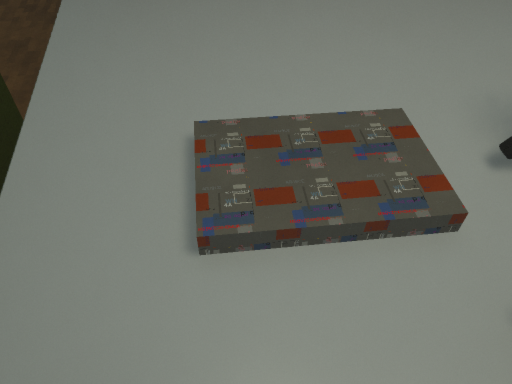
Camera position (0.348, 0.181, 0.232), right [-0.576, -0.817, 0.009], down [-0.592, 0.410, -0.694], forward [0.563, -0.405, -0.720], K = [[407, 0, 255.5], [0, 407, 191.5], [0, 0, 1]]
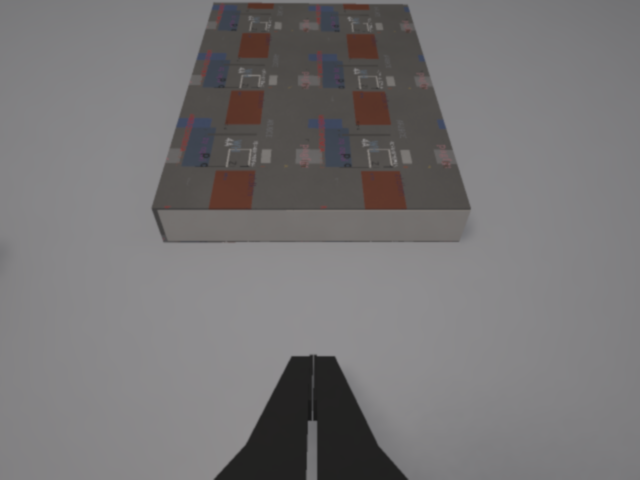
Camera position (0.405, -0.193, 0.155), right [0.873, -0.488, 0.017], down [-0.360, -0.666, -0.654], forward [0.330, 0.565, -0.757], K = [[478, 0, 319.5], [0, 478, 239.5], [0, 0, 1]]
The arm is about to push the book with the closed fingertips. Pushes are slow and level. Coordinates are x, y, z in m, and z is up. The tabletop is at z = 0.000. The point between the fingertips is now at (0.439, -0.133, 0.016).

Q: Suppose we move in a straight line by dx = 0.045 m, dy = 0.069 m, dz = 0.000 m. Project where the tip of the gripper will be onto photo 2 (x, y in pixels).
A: (328, 185)

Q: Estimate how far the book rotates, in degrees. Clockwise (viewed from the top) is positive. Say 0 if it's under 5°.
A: 0
